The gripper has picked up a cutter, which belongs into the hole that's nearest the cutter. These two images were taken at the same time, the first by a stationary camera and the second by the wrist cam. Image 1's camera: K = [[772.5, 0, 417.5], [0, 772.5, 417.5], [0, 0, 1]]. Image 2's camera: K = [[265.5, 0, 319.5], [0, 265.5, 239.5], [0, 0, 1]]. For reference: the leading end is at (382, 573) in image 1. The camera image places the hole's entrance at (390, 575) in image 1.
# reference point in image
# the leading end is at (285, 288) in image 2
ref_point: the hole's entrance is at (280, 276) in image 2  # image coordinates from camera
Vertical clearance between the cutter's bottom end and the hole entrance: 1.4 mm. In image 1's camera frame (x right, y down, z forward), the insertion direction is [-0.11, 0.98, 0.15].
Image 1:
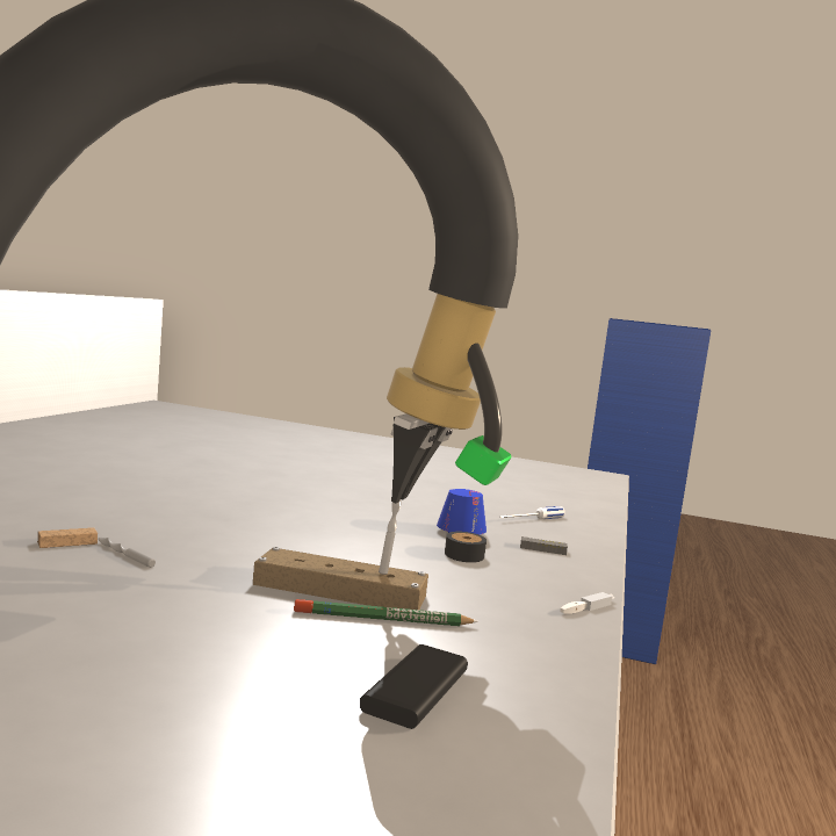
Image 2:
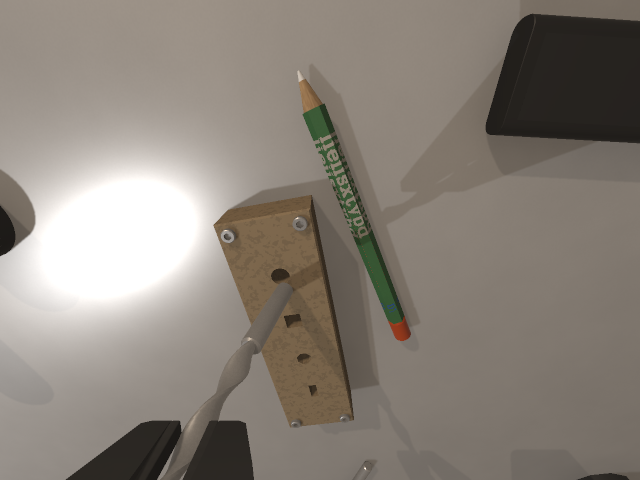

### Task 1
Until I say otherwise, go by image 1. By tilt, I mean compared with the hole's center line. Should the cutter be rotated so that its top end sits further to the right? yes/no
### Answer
no
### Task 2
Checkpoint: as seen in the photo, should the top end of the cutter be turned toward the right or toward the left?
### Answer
left
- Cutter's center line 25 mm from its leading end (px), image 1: (388, 544)
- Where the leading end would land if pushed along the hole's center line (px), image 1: (382, 575)
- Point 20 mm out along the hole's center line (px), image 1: (392, 553)
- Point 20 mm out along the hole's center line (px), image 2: (273, 303)
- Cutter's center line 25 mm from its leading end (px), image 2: (263, 325)
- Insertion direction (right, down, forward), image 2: [0.00, -0.42, 0.91]
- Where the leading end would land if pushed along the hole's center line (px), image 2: (285, 287)
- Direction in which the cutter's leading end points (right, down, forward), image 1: [-0.19, 0.98, -0.07]
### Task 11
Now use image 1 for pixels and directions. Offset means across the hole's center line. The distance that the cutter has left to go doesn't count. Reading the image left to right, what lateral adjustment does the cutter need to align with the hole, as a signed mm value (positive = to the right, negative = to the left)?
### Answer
+6.3 mm
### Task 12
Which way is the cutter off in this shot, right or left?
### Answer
It's off to the left.
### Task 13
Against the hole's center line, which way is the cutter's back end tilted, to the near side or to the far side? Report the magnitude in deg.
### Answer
Far side, 12°
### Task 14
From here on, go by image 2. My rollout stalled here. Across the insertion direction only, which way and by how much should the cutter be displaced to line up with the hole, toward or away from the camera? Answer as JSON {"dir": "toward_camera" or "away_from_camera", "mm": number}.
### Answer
{"dir": "toward_camera", "mm": 5.2}
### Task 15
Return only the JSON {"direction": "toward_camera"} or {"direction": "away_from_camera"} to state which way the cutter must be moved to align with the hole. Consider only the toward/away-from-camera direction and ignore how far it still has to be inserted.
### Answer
{"direction": "toward_camera"}
